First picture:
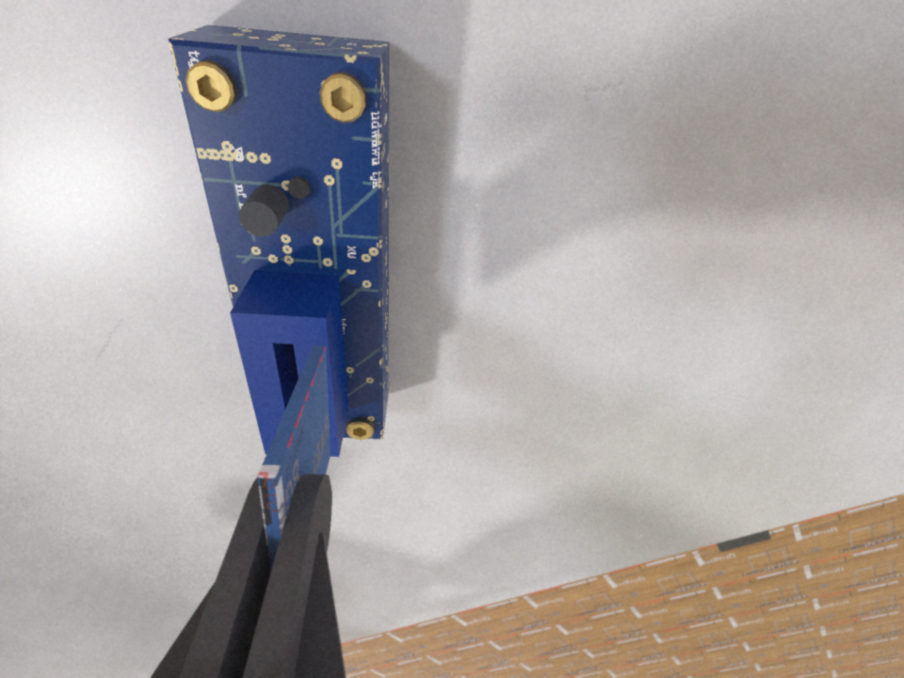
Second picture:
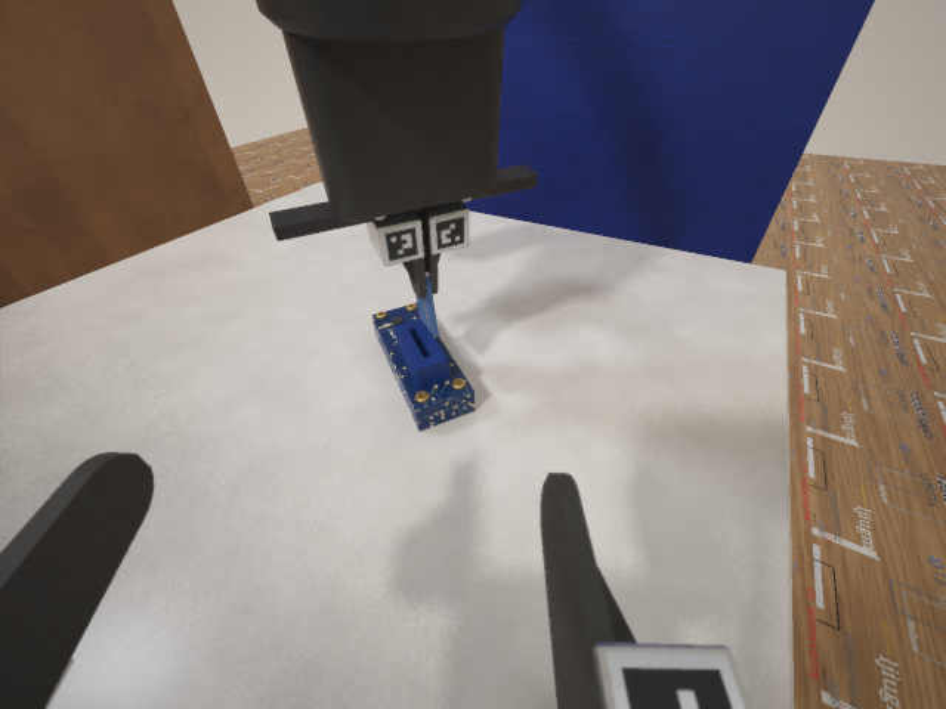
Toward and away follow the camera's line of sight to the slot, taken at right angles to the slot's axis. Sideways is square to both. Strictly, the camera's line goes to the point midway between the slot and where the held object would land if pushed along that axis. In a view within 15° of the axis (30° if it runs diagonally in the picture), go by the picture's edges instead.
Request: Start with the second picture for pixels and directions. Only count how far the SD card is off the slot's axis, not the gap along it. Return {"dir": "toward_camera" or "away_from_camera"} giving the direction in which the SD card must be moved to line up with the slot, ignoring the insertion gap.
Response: {"dir": "toward_camera"}

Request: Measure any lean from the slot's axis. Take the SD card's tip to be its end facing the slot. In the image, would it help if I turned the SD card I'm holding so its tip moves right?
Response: No

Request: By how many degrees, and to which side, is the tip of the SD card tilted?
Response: 2° to the right

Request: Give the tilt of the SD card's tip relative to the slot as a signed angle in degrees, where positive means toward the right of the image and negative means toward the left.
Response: +2°

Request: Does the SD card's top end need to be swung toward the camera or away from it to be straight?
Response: The top end needs to be swung toward the camera.

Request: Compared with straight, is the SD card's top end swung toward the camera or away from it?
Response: The top end is swung away from the camera.

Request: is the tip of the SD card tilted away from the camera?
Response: no

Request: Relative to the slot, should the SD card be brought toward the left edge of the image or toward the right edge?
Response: It should be brought toward the left edge.

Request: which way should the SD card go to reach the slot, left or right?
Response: left

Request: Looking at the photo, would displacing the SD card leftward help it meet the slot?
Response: Yes
